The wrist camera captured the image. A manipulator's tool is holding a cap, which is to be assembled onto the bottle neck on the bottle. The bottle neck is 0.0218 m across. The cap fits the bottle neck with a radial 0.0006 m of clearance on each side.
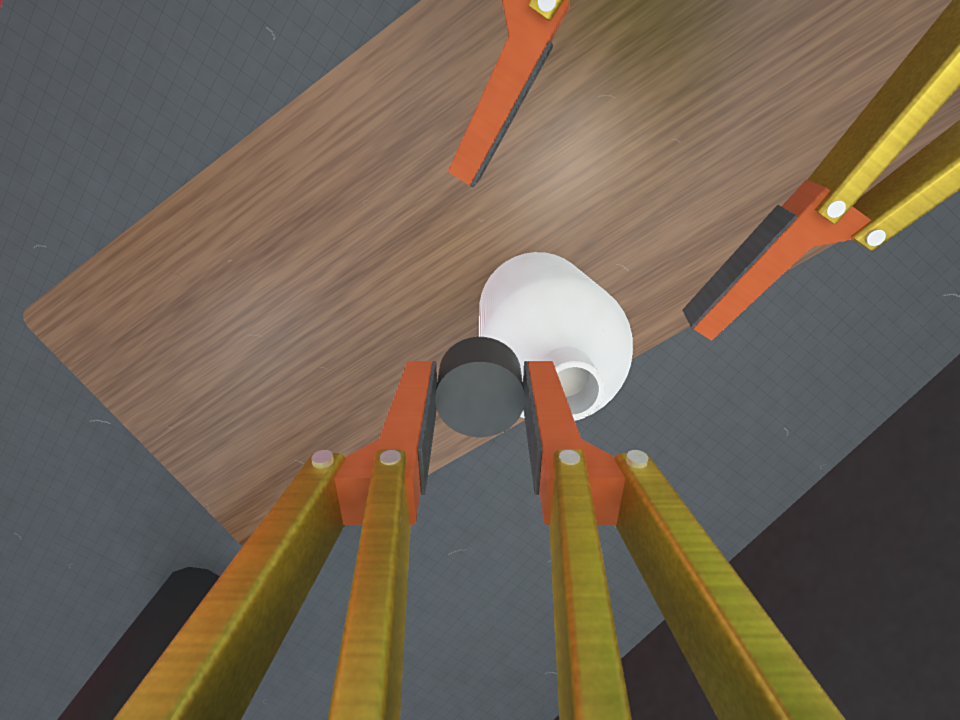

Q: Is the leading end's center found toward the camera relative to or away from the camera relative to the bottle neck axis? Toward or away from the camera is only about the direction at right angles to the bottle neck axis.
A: toward
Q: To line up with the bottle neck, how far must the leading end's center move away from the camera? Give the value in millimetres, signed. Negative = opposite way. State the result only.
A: 16.2
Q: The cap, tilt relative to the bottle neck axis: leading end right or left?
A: right
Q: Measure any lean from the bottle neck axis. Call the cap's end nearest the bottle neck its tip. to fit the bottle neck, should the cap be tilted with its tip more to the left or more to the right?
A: left
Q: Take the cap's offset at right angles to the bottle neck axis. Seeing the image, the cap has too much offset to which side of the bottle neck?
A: The left
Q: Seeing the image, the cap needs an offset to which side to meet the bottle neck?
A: The right
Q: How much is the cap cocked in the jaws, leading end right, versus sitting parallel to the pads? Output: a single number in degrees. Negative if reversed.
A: -0.1
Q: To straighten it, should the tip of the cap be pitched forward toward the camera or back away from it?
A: The tip should be pitched back away from the camera.
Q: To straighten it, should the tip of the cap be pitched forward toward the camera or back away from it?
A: The tip should be pitched back away from the camera.
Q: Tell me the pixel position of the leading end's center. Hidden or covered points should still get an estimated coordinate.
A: (480, 373)
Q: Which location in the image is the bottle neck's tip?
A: (573, 391)
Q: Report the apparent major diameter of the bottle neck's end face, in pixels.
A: 61 px
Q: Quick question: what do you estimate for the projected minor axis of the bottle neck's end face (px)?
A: 55 px
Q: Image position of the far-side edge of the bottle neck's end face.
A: (578, 417)
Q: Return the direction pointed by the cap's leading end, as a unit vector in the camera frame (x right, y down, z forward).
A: [0.00, -0.49, 0.87]
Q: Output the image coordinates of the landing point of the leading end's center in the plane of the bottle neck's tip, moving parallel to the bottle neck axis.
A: (480, 368)
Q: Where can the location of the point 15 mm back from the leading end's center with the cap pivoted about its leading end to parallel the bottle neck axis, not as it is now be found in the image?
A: (480, 390)
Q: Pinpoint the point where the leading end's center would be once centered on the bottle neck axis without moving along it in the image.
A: (575, 396)
